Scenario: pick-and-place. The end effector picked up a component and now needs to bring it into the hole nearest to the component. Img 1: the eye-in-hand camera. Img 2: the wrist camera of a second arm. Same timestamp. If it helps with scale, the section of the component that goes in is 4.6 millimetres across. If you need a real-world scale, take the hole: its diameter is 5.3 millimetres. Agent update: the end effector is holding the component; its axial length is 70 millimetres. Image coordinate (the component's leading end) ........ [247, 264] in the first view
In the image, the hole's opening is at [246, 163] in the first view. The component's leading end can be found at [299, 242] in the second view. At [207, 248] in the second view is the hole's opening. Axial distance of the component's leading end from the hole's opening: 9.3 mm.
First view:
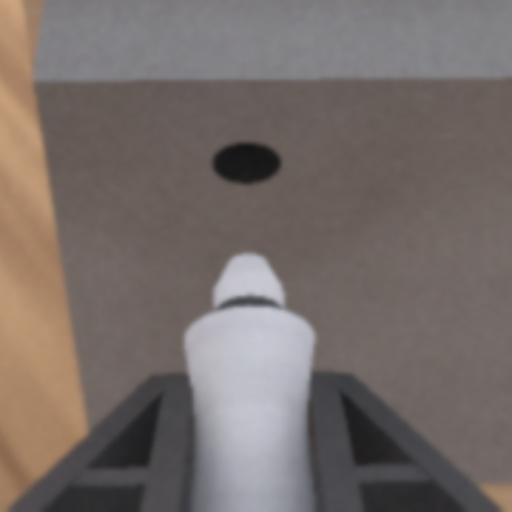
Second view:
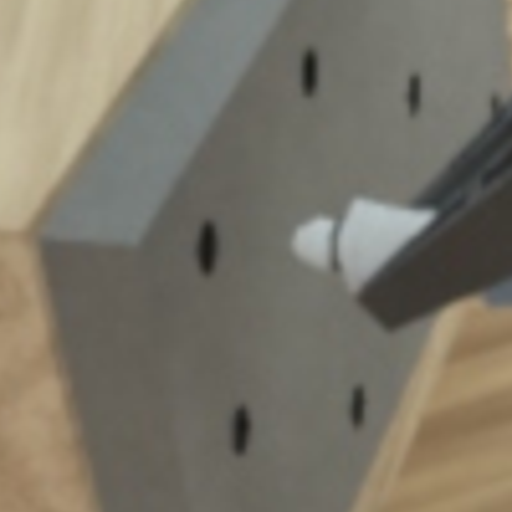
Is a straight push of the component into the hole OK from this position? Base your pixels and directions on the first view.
Not yet. Shift the component 1.3 mm farther from the camera. Then push it straight in.
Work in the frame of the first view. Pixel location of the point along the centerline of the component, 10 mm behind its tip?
[250, 405]
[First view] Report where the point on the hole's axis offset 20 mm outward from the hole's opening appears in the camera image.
[247, 425]
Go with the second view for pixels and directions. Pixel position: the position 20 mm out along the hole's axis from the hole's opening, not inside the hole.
[411, 261]
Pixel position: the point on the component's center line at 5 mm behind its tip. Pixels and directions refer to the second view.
[351, 246]
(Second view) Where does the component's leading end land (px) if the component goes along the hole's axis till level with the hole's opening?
[205, 236]
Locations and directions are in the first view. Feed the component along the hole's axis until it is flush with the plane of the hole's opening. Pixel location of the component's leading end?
[247, 153]
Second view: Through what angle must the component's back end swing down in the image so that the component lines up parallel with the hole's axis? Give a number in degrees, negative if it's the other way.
0
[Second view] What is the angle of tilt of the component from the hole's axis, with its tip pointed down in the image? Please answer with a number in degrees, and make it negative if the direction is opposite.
0
